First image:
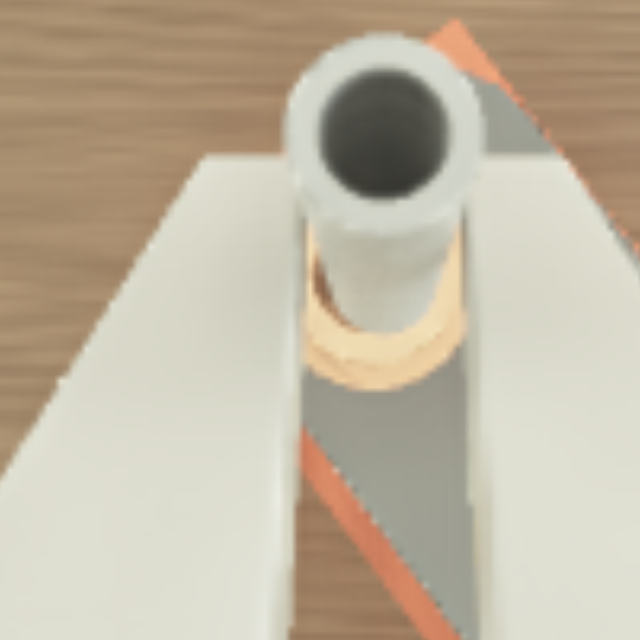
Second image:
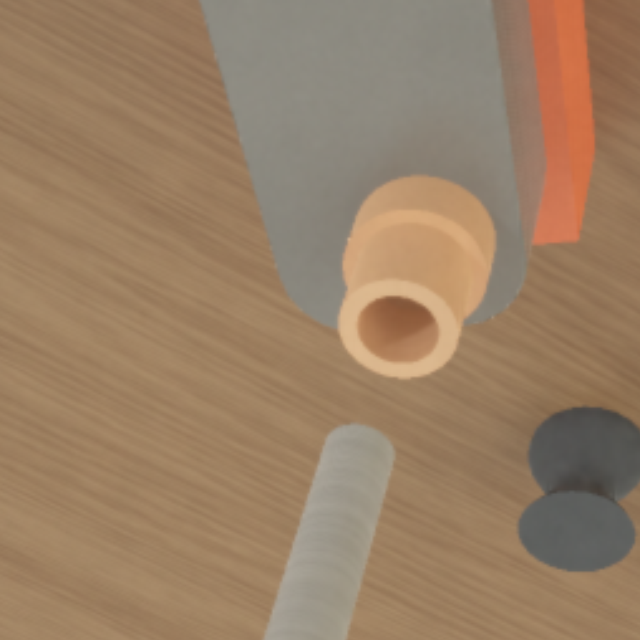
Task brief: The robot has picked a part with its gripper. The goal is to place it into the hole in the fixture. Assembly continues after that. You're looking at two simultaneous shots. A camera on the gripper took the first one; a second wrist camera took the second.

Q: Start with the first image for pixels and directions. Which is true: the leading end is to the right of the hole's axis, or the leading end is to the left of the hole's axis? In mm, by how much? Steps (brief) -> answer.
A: Leading end at (383, 281), hole at (372, 271)
Gap along the axis ≈ 26.3 mm
Pushed straight in, it lands at (383, 300)
Its miss has a component of 11.7 px to the right
Scale that way ≈ 10.88 px/mm
Offset = 11.7 / 10.88 = 1.1 mm
So: right, 1.1 mm

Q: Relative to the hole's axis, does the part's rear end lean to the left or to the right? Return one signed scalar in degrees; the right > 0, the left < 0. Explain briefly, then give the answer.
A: Leading end at (383, 281)
50 mm back along its center line: (383, 225)
If it were straight, that would be at (383, 225)
The difference has a component of 0.0 px to the left
At about 16.48 px/mm, that's 0.0 / 16.48 = 0.0 mm
Its rear end leans asin(0.0 / 50) = 0° that way
So: 0
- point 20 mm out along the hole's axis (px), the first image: (371, 255)
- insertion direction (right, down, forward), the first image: [0.00, 0.26, 0.97]
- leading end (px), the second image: (359, 451)
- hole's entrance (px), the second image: (397, 330)
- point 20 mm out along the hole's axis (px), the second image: (368, 432)
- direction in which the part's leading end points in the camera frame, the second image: [0.25, -0.78, 0.58]
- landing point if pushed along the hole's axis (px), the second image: (399, 313)
